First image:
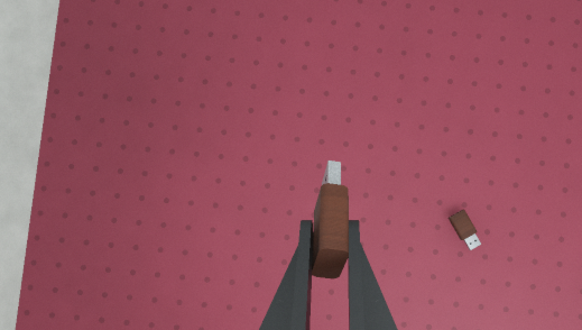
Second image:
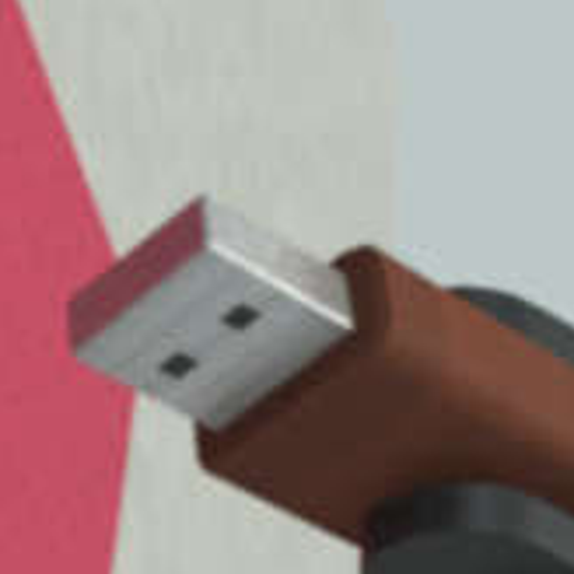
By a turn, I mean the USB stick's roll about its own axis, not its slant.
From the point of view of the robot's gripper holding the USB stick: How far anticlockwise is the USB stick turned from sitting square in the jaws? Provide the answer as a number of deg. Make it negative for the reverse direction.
-12
